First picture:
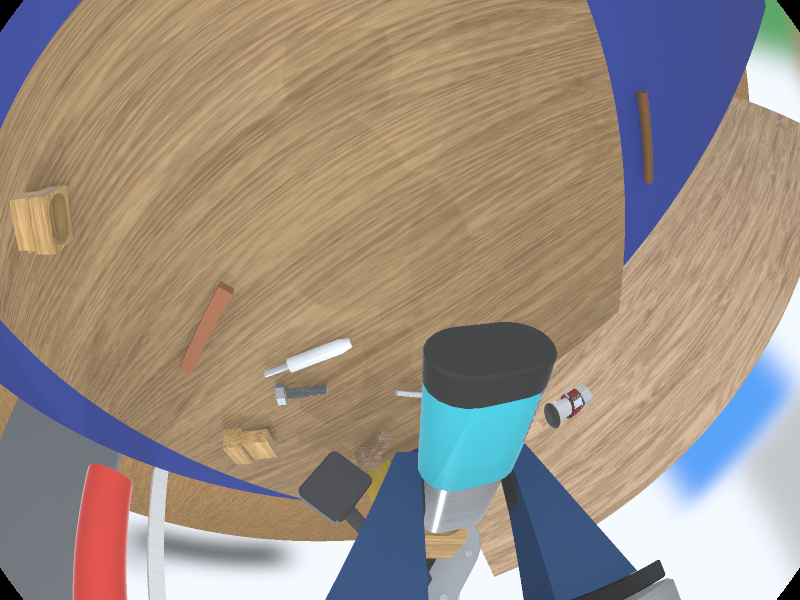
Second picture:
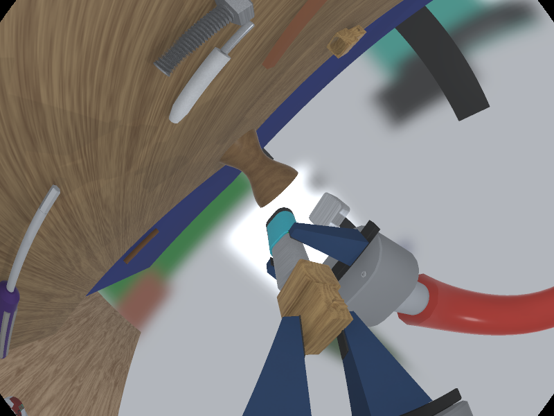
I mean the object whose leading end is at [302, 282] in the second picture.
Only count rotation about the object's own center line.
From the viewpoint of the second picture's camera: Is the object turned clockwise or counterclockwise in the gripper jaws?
Clockwise
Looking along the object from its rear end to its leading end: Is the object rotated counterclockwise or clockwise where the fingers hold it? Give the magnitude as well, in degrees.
23.9° clockwise
